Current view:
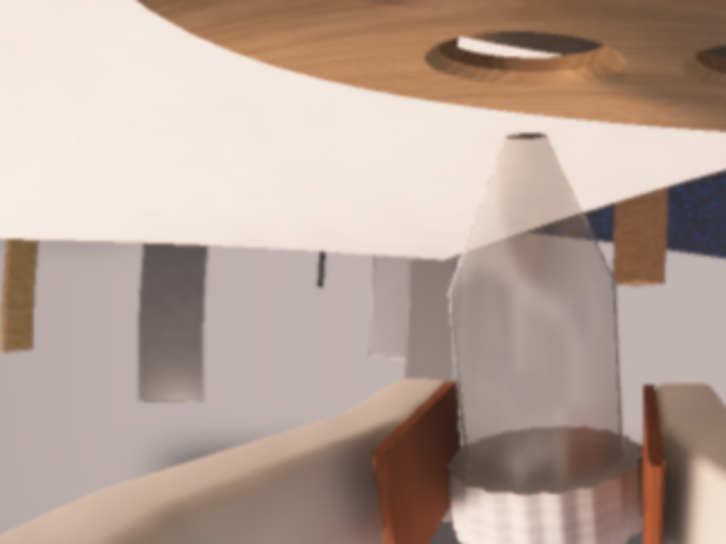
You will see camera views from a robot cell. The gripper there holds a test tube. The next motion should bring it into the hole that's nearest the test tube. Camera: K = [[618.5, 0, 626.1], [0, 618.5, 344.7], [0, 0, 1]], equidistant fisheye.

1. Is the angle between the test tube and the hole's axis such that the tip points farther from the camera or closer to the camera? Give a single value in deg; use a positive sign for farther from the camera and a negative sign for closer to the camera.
+1.0

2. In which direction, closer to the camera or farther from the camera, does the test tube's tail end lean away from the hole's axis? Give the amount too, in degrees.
Closer, 1.0 degrees

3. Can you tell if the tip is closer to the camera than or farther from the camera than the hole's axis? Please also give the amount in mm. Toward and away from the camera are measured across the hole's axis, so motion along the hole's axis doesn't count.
Farther, 1.2 mm

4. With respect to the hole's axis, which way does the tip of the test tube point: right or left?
Left
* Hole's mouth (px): (524,62)
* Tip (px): (525,136)
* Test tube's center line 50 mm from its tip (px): (543,447)
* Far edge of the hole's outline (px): (524,82)
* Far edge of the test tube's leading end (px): (525,139)
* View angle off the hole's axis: 74.6 degrees
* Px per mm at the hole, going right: 6.4
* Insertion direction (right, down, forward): [0.03, -0.98, -0.18]

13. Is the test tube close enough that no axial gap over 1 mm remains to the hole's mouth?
No
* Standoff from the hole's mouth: 11.8 mm
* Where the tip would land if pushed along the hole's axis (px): (529,64)
